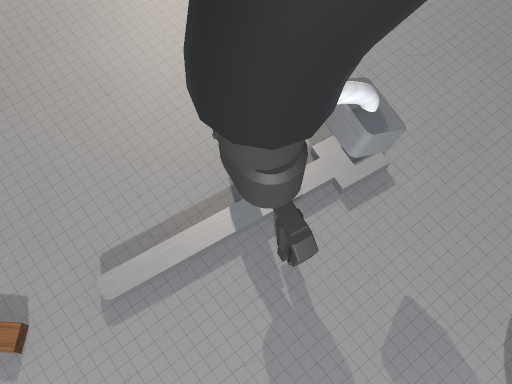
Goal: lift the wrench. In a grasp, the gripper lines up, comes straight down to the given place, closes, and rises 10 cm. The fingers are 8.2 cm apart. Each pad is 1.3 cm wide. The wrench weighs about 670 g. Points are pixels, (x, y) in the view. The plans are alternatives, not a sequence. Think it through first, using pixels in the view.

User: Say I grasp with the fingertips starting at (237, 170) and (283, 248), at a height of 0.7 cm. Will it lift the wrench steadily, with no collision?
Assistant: Way in: clear.
The fingers overlap it by 0.5 cm from their tips.
Width at the pads: 2.2 cm
Once gripped, the pads press on it head-on.
Weight: about 670 g
Center of mass: (258, 207), 0.1 cm horizontally from the middle of where it's gripped
The pads can hold that.
Answer: Yes

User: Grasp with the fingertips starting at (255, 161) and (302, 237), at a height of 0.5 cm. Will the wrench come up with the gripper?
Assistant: Way in: clear.
The fingers overlap it by 0.8 cm from their tips.
Width at the pads: 2.1 cm
Once gripped, the pads press on it head-on.
Weight: about 670 g
Center of mass: (258, 207), 1.9 cm horizontally from the middle of where it's gripped
The pads can hold that.
Answer: Yes.

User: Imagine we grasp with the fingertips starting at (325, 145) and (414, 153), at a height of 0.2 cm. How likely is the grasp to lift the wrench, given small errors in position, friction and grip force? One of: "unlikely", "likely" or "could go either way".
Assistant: Way in: a finger hits the wrench at (316, 144).
Answer: unlikely

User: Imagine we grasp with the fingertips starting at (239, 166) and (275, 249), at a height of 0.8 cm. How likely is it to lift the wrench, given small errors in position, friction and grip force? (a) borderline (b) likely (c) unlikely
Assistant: Way in: clear.
The fingers overlap it by 0.5 cm from their tips.
Width at the pads: 2.3 cm
Once gripped, the pads press on it about 10° from head-on.
Weight: about 670 g
Center of mass: (258, 207), 0.2 cm horizontally from the middle of where it's gripped
The pads can hold that.
Answer: b

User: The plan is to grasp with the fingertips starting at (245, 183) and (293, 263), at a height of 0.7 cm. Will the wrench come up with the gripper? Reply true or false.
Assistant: Way in: clear.
The fingers overlap it by 0.6 cm from their tips.
Width at the pads: 2.2 cm
Once gripped, the pads press on it head-on.
Weight: about 670 g
Center of mass: (258, 207), 0.1 cm horizontally from the middle of where it's gripped
The pads can hold that.
Answer: true
